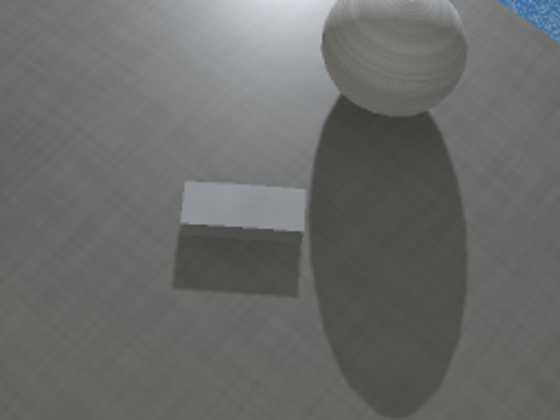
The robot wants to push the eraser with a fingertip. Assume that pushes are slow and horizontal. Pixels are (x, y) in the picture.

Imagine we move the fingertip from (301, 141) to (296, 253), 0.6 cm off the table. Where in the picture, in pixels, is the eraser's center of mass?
(243, 211)

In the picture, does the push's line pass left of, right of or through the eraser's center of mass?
Right of it

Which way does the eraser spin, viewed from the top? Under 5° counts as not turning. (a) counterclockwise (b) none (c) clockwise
c
